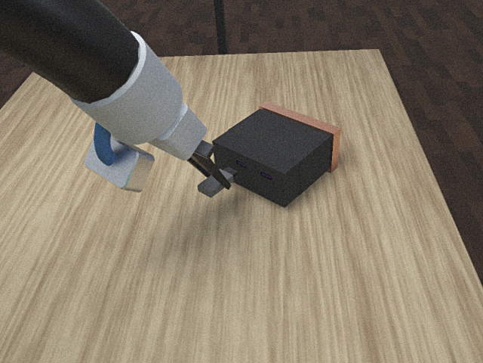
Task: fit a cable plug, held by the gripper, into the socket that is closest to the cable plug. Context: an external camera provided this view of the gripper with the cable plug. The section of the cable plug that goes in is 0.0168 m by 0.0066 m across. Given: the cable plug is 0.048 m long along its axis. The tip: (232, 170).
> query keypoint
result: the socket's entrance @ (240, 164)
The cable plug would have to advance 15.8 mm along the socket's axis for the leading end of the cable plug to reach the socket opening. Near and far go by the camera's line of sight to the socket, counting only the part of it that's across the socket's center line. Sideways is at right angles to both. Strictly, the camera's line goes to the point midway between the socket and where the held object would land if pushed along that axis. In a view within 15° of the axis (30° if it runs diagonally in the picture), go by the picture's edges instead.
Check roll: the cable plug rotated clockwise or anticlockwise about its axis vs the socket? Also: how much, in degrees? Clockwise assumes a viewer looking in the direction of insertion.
Unclear from this view: somewhere between 22.0 degrees clockwise and 7.0 degrees anticlockwise. A closer look or another angle would help.
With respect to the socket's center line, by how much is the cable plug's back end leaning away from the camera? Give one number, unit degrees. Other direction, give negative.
0.1
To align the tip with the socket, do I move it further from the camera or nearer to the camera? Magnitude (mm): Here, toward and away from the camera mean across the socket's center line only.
0.0 mm
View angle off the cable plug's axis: 55.8 degrees
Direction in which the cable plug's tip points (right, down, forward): [0.65, -0.51, 0.56]
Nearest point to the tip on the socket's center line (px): (232, 170)
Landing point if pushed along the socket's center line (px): (240, 164)
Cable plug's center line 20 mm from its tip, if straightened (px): (220, 179)
